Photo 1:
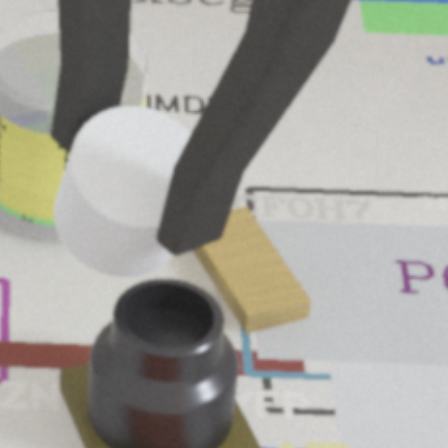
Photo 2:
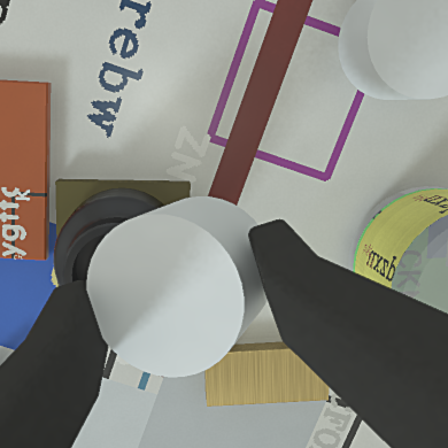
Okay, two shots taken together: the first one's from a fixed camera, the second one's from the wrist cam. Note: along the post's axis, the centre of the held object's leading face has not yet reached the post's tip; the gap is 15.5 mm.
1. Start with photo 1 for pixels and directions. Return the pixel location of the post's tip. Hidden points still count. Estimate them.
[168, 315]

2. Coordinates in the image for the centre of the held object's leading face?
[119, 217]

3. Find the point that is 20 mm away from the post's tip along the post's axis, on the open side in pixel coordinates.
[173, 257]

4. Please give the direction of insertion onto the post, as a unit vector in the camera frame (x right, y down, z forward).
[-0.03, 0.84, 0.54]

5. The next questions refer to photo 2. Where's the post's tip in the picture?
[115, 276]

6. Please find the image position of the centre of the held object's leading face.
[204, 266]

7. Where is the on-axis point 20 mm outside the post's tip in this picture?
[110, 297]

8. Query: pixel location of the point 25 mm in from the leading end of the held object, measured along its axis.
[167, 293]

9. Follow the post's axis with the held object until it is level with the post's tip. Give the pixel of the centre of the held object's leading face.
[200, 252]

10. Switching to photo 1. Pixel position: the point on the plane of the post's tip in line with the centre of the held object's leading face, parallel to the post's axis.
[115, 261]

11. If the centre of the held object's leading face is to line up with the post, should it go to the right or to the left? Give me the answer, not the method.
right

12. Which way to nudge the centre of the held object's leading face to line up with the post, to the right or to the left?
right

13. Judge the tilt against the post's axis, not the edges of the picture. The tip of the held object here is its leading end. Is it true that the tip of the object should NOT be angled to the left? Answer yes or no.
yes

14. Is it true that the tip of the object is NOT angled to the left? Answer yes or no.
no

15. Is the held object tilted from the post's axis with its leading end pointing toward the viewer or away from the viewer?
away

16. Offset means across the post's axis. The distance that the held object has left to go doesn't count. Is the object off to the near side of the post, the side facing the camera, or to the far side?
far

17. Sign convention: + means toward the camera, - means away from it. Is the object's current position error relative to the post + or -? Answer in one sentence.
The error is -.
